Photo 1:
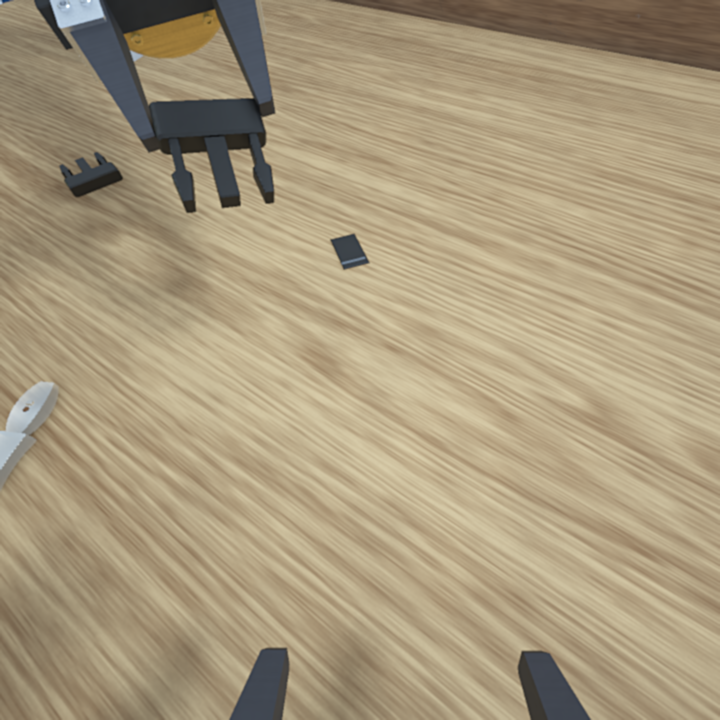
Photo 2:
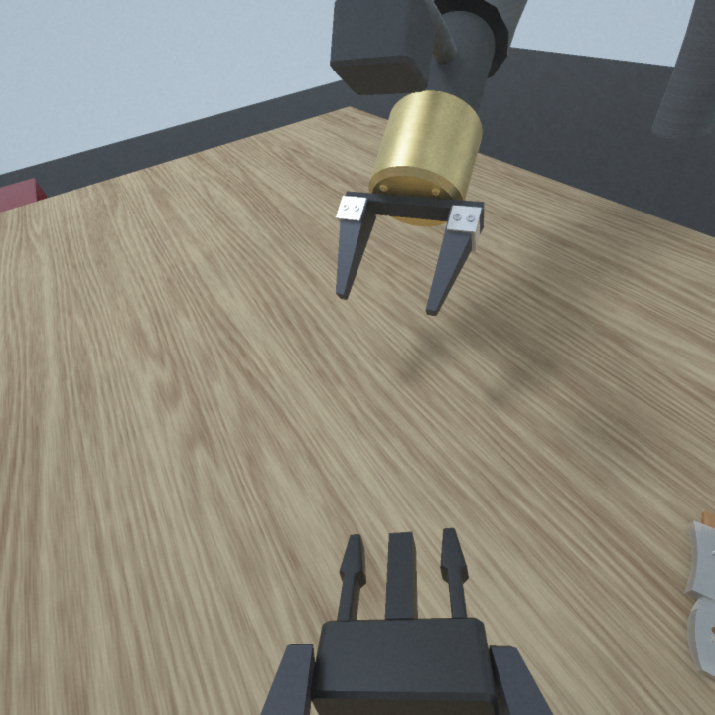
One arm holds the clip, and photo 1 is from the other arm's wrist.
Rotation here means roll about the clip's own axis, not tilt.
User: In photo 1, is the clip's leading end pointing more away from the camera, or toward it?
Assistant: Toward
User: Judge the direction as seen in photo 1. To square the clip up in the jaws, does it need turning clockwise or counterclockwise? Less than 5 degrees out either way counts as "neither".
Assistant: Counterclockwise
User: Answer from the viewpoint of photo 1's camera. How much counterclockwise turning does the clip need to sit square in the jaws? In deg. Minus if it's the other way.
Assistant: 12
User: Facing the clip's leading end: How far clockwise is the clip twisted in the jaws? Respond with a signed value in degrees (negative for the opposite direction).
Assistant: 12
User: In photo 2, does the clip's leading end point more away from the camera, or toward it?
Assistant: Away
